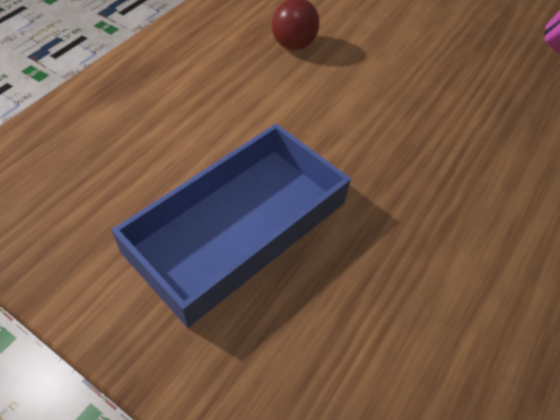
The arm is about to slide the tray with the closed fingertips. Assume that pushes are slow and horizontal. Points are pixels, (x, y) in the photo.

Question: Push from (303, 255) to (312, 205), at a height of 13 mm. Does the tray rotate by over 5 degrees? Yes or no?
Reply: Yes
